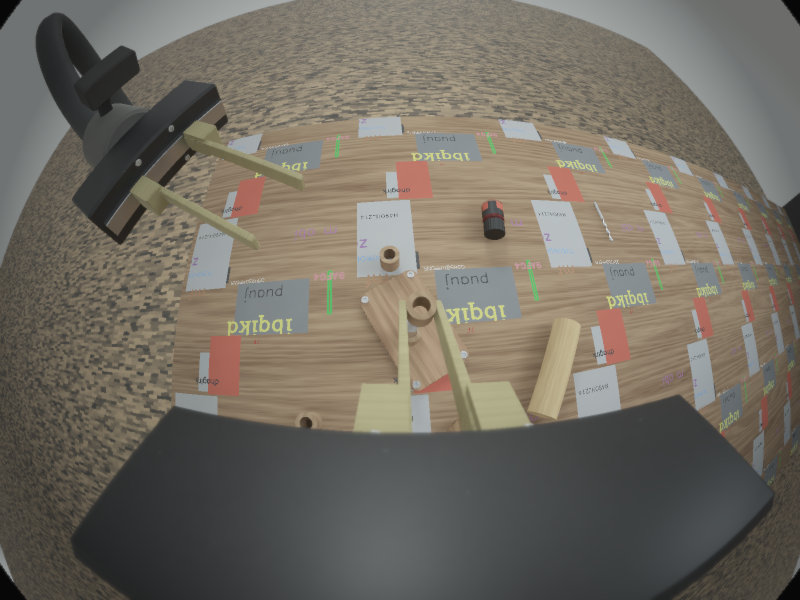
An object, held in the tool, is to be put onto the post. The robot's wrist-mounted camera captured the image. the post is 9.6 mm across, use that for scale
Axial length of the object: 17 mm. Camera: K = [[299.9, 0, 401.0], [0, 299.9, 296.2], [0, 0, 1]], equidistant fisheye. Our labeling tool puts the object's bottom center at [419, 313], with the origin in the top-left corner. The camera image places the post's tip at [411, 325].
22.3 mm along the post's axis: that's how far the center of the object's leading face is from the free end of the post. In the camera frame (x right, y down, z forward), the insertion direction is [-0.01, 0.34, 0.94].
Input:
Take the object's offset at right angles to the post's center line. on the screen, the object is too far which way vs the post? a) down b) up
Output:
b
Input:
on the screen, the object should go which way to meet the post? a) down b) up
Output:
a
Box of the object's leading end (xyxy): [405, 300, 433, 327]
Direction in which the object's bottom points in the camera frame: [-0.01, 0.34, 0.94]
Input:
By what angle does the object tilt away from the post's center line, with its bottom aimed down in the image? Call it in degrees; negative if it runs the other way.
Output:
0
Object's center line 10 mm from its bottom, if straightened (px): [420, 308]
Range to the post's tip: 20.1 cm
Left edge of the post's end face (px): [404, 325]
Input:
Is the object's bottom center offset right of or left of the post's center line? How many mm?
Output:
4.2 mm right
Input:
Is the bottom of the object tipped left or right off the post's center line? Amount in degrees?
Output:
0°
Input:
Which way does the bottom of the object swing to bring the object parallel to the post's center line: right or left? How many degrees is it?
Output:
0°
